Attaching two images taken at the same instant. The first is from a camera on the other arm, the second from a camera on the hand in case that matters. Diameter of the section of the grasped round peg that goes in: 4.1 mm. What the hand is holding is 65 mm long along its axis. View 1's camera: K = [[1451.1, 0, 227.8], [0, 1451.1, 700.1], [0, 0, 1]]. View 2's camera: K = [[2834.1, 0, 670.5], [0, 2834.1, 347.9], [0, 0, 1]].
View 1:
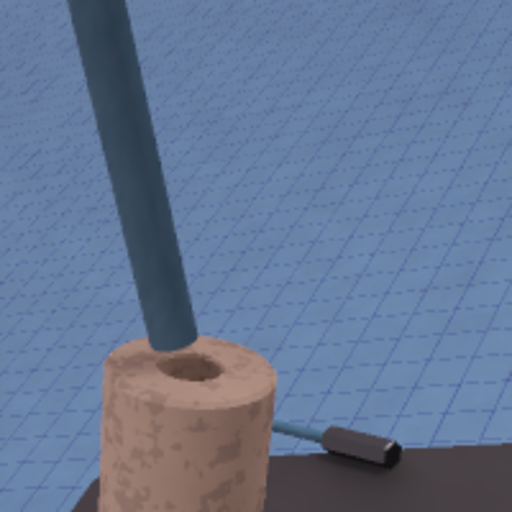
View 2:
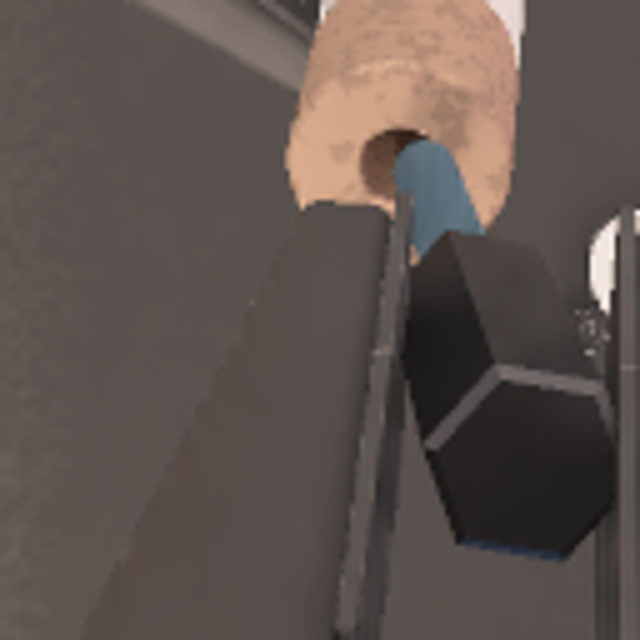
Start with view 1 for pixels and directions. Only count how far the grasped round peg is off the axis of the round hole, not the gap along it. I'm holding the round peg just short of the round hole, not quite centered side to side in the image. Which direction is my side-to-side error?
Leftward.
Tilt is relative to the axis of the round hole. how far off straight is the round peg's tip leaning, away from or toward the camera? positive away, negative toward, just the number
+4.0°
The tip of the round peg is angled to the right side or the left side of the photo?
It is angled to the right side.
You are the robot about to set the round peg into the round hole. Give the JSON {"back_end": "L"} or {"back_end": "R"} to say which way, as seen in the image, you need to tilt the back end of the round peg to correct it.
{"back_end": "R"}
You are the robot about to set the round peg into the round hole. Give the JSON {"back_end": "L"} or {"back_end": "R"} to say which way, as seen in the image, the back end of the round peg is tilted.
{"back_end": "L"}
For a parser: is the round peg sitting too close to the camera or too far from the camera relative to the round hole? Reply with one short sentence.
It is too far from the camera.
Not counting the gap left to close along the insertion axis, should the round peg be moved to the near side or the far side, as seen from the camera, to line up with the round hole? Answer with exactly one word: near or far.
near
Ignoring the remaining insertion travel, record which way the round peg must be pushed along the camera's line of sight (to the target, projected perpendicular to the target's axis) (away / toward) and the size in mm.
Toward, 1 mm
